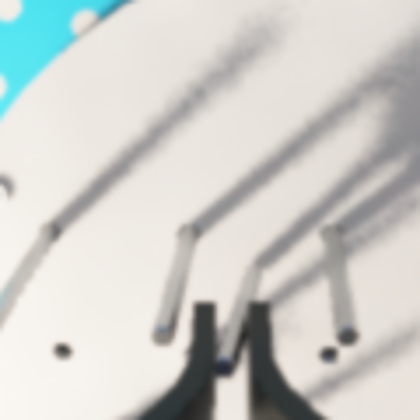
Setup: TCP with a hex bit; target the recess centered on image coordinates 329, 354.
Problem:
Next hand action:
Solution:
Swing the hex bit's rear end 3 degrees right and 7 degrees away from the camera, pivoting on its tip. Move the hex bit 16 mm right and 21 mm away from the camera. Then slide it straight in.
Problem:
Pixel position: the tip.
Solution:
(253, 273)
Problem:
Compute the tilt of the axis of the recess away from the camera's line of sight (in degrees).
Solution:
30 degrees
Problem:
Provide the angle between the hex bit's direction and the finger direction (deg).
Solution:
14 degrees
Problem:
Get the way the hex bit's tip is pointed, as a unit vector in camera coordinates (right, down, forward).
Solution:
[0.11, -0.11, 0.99]
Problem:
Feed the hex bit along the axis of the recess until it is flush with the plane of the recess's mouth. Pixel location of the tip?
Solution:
(253, 270)
